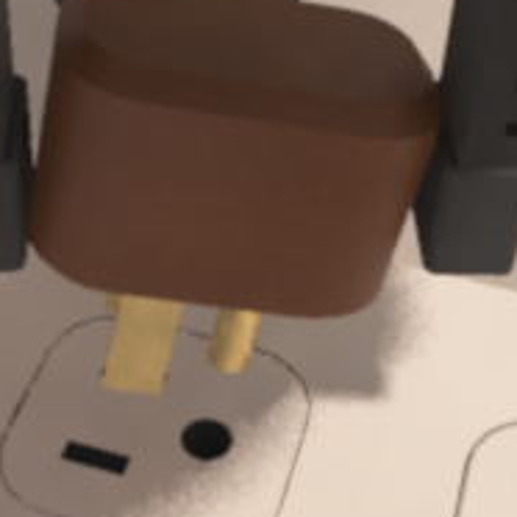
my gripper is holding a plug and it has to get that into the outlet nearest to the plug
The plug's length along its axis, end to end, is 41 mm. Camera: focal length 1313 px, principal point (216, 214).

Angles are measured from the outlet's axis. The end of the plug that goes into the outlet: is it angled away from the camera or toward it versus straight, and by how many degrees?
Toward the camera, 7°

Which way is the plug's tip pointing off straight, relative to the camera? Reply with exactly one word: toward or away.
toward

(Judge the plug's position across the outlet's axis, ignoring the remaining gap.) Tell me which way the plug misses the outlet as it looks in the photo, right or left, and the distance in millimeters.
Right, 2 millimeters

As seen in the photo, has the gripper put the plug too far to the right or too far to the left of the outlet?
It has put it too far to the right.

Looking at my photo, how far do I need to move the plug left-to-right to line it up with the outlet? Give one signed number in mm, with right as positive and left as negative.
-2 mm

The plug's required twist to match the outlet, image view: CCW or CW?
CW

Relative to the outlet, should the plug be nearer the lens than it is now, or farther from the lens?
Nearer

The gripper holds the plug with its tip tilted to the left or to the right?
The tip is tilted to the left.
